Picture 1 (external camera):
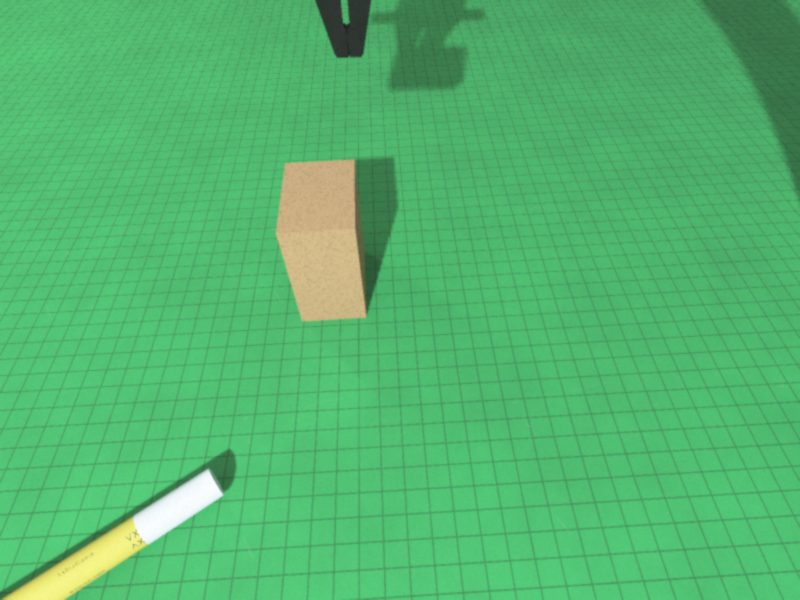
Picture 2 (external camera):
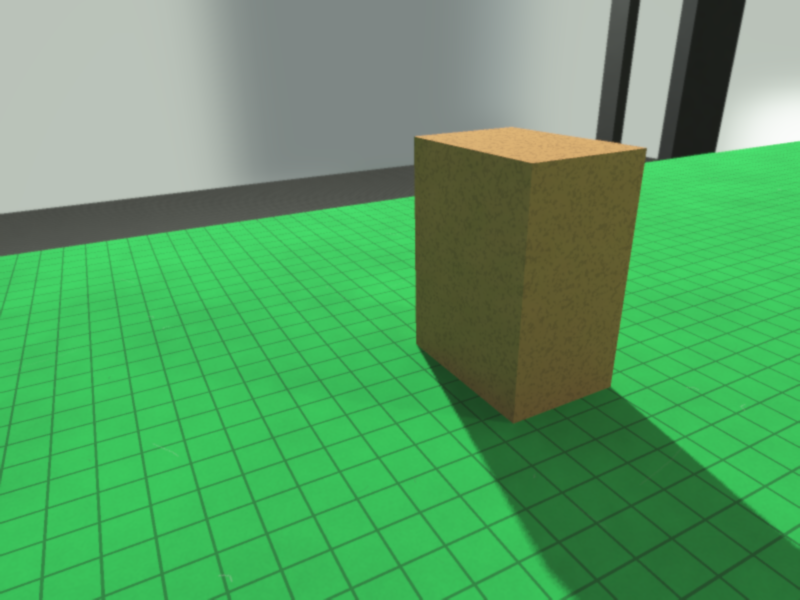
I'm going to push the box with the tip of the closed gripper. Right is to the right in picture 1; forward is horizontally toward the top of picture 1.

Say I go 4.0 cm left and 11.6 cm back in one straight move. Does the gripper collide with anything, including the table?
No.
